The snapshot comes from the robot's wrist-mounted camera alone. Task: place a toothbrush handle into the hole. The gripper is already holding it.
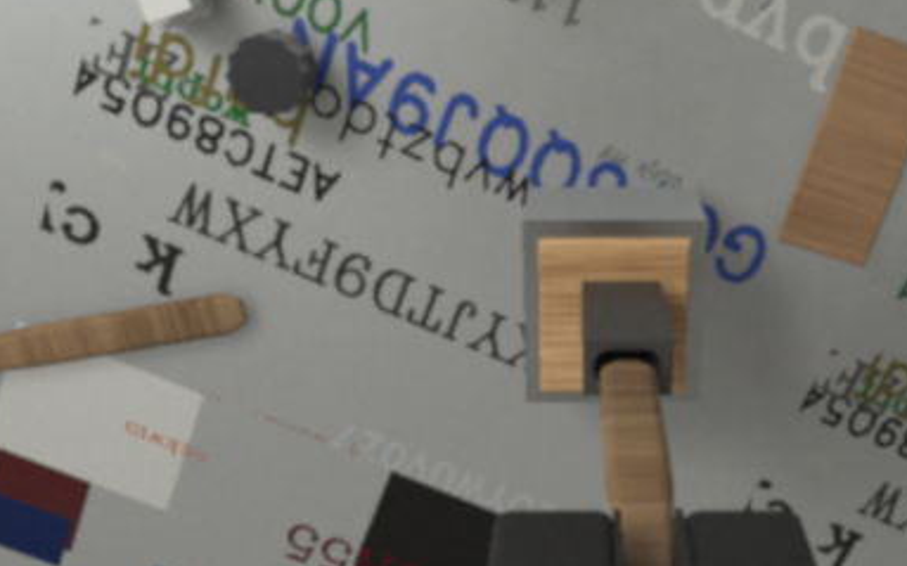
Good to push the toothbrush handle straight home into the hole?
Yes. It's lined up and straight, so guide it straight in.
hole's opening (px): [627, 367]
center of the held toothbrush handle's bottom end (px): [627, 368]
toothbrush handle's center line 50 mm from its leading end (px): [639, 487]
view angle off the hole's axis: 18.1 degrees
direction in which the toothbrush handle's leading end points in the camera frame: [0.00, -0.46, 0.89]
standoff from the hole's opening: 0 mm
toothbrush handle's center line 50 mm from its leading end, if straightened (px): [639, 487]
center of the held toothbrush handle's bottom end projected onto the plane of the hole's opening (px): [627, 367]
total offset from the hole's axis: 0 mm
